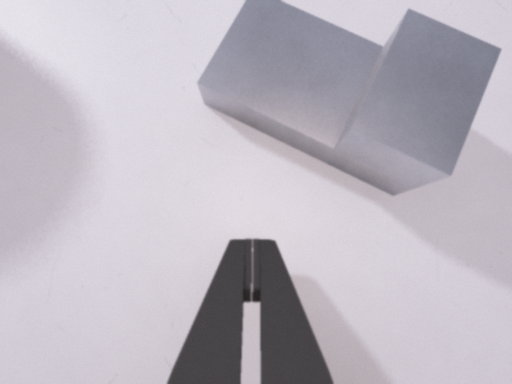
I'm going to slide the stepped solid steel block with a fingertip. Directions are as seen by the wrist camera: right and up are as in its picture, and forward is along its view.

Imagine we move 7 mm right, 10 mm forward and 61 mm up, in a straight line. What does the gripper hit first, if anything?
The stepped solid steel block
